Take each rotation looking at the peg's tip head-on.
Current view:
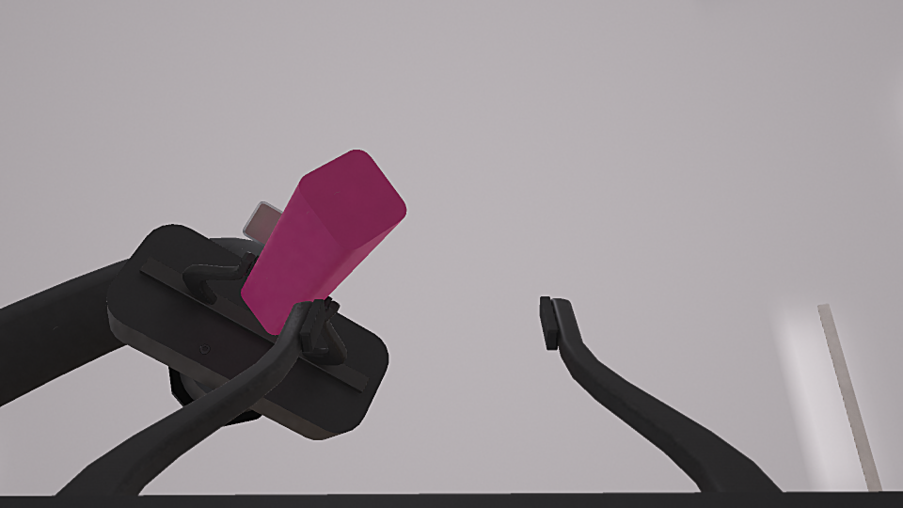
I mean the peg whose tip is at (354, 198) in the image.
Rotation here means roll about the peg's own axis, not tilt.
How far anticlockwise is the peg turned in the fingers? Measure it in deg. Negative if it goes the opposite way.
-25
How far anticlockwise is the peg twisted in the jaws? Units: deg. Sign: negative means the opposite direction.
-25
